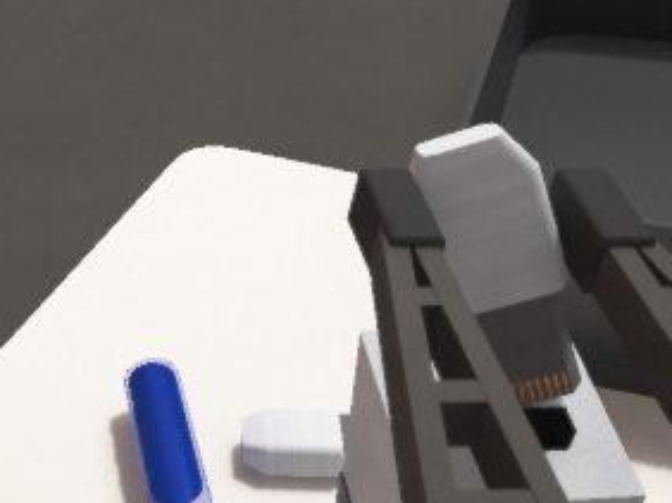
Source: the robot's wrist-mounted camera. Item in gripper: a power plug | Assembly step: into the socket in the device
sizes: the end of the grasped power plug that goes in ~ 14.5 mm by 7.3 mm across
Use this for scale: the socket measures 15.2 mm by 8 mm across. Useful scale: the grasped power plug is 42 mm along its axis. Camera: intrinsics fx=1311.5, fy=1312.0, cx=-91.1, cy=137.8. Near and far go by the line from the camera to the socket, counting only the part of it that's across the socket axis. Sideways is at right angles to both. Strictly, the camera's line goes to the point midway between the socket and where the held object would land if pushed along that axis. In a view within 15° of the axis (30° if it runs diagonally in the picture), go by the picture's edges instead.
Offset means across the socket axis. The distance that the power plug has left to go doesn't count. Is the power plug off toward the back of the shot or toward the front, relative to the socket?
Toward the back
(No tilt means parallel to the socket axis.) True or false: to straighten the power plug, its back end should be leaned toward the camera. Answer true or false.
true
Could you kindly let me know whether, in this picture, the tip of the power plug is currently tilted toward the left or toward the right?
The tip is tilted toward the right.
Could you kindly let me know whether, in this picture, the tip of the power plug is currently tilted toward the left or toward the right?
The tip is tilted toward the right.
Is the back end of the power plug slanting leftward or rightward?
It slants leftward.
